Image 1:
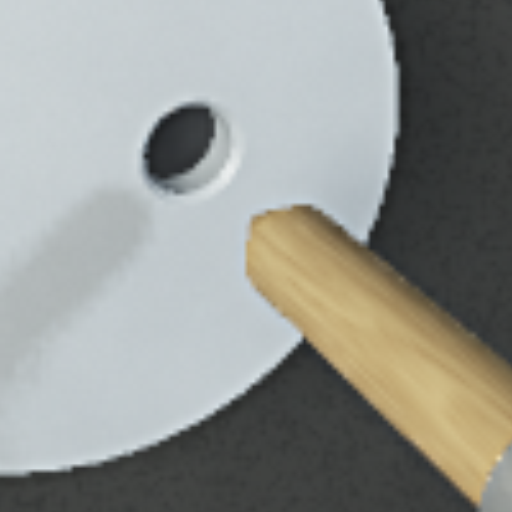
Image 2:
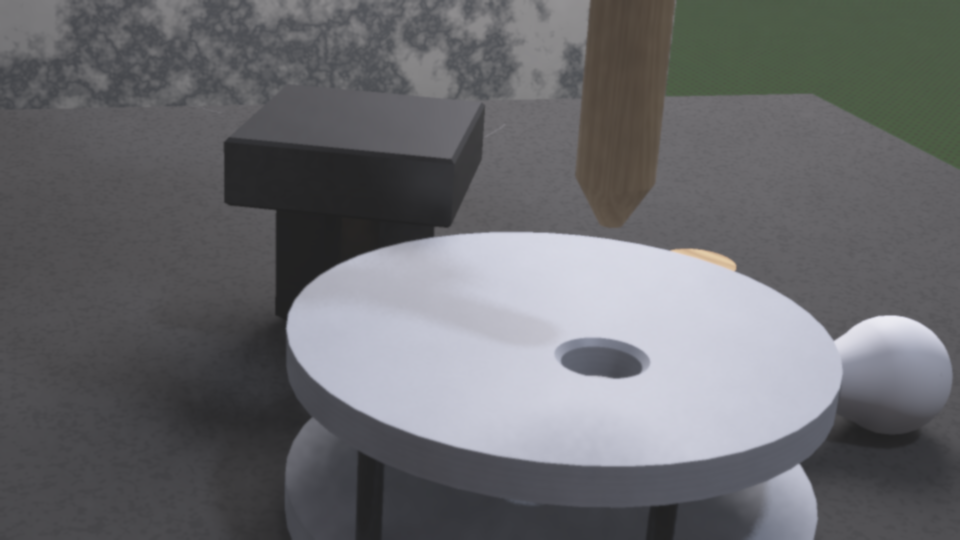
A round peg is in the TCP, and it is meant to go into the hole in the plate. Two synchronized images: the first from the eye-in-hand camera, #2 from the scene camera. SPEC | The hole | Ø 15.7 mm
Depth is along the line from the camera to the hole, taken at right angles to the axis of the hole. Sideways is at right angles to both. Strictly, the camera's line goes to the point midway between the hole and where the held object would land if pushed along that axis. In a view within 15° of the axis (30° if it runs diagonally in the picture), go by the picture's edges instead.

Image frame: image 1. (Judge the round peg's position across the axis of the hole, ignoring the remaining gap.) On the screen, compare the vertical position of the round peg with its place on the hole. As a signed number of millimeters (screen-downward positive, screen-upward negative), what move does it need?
-1.3 mm
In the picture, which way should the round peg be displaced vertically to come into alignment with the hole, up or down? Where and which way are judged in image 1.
Up
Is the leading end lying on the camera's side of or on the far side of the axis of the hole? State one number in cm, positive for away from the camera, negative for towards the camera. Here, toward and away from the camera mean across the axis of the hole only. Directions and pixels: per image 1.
-0.10
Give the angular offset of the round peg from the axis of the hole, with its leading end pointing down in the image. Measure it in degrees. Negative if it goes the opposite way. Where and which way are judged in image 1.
0
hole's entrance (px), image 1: (192, 153)
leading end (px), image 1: (261, 225)
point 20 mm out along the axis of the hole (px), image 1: (250, 203)
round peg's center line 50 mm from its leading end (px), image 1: (460, 403)
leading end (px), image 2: (610, 224)
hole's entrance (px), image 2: (602, 357)
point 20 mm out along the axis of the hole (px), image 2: (612, 259)
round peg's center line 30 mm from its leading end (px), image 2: (626, 64)
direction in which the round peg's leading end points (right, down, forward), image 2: [-0.06, 0.93, 0.37]
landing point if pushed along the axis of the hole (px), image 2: (597, 354)
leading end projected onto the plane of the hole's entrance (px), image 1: (183, 156)
